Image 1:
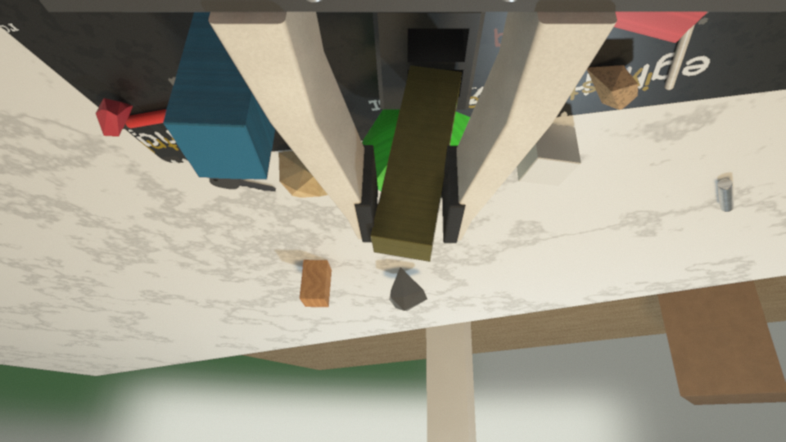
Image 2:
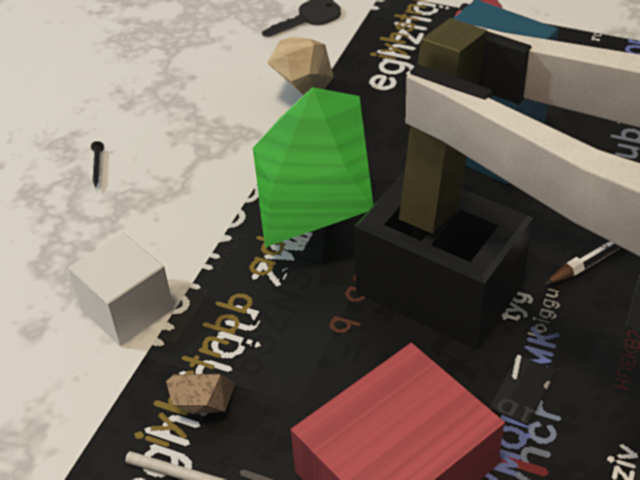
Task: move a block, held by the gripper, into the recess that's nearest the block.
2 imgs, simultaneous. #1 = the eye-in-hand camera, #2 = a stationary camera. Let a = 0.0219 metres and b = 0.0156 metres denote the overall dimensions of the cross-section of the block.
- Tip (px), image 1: [434, 81]
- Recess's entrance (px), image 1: [434, 83]
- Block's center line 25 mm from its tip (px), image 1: [425, 127]
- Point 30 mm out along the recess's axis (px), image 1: [435, 139]
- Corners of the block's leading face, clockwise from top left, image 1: [410, 65], [461, 71], [458, 96], [410, 90]
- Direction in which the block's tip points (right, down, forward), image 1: [0.18, -0.89, 0.42]
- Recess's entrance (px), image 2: [417, 215]
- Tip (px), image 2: [429, 213]
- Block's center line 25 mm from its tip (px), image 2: [436, 162]
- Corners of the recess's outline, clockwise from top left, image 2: [413, 190], [451, 205], [421, 241], [383, 224]
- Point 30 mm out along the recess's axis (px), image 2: [419, 160]
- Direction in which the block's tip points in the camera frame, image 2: [-0.05, 0.79, 0.61]
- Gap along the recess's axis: 3.3 mm
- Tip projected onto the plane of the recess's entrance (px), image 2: [428, 219]
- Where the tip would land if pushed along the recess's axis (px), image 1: [434, 75]

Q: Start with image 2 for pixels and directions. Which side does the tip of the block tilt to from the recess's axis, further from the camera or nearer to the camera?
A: Nearer

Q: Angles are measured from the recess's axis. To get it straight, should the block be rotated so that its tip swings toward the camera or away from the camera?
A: Away from the camera

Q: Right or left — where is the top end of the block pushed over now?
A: It is pushed over to the right.

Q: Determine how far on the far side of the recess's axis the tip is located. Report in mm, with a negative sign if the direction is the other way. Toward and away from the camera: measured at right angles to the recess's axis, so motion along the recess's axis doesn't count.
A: -2.5

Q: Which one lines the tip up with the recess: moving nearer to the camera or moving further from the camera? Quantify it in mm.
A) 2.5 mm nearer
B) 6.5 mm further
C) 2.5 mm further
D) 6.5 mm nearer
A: C

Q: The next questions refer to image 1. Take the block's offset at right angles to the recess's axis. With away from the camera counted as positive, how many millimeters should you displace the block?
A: 5.3 mm

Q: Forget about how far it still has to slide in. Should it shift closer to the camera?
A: No
